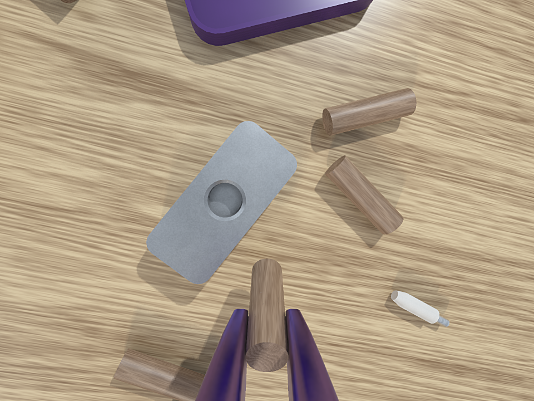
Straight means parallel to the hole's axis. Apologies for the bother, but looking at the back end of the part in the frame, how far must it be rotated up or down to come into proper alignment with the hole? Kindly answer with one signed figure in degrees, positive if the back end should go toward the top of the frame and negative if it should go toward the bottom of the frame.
+21°
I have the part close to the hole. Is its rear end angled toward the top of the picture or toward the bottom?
Bottom
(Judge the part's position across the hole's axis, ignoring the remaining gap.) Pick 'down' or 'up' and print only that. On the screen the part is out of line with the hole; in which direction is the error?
down
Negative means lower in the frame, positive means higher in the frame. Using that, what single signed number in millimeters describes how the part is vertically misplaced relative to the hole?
-36.8 mm
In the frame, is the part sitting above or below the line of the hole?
Below
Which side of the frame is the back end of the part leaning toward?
Left
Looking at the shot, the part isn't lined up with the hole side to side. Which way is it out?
Right
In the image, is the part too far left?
No
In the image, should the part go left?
Yes
